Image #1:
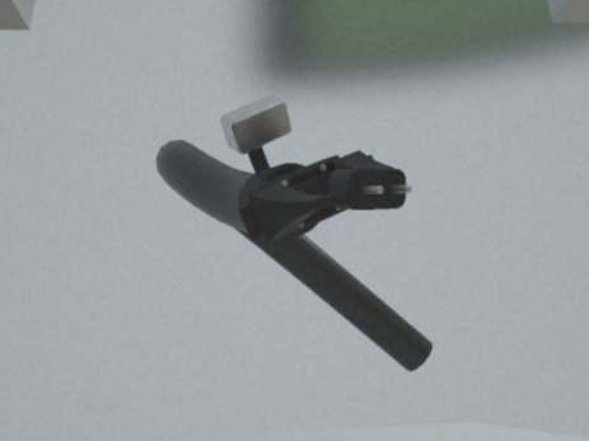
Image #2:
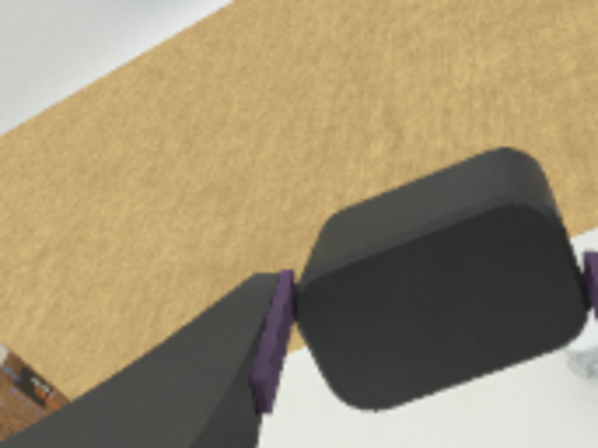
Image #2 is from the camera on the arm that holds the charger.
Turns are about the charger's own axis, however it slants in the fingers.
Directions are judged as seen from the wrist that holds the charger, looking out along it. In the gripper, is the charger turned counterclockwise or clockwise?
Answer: Counterclockwise
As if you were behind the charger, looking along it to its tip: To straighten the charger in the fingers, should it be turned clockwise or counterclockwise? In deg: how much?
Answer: Clockwise, 19°
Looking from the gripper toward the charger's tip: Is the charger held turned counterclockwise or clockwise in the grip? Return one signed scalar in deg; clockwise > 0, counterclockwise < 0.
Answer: -19
